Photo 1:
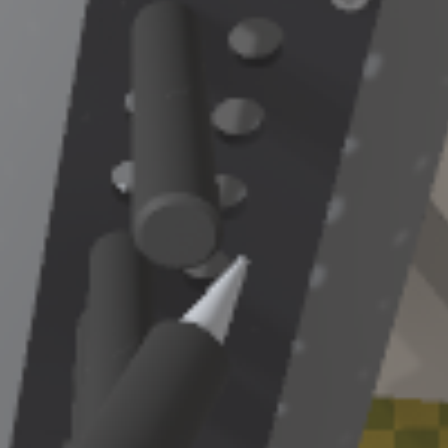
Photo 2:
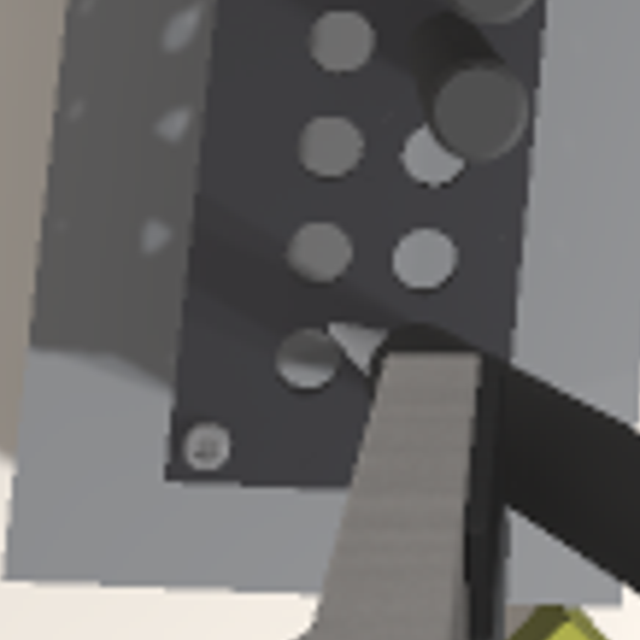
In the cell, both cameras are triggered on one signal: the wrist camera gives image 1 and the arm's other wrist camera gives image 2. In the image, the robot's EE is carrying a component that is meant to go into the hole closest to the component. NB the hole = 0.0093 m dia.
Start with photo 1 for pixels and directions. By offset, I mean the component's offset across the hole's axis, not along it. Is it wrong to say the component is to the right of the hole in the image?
Yes
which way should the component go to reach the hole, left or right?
right
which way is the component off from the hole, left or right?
left
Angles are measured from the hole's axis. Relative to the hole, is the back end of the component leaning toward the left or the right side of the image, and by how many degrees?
Toward the left side, 20 degrees
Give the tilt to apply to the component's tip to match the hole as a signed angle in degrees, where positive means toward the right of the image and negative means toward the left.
-20°
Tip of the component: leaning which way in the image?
Right
